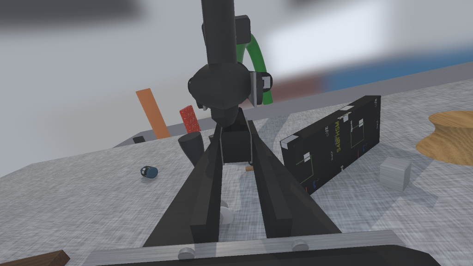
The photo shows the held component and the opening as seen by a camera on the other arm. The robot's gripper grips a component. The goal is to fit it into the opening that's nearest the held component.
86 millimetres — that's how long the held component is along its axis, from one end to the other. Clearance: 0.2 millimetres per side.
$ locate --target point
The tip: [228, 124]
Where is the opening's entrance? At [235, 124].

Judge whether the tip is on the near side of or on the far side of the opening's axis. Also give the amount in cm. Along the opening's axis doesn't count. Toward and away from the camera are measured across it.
Unclear from this view: probably between 1.00 cm to the near side and 0.20 cm to the far side. A closer look or another angle would help.
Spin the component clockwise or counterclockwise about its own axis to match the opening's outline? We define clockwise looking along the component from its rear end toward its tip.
Counterclockwise
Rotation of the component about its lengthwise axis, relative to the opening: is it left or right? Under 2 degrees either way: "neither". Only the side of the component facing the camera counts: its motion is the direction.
Left
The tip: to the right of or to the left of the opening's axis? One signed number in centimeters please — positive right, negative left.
-0.47
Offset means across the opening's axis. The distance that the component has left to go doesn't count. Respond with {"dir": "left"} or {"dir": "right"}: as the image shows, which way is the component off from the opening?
{"dir": "left"}
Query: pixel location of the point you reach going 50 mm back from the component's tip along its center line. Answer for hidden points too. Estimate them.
[222, 47]
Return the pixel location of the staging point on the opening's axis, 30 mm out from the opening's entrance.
[232, 81]
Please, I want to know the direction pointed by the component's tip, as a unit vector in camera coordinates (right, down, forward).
[0.06, 0.95, 0.31]
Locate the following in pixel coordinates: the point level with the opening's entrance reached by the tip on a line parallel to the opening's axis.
[228, 126]
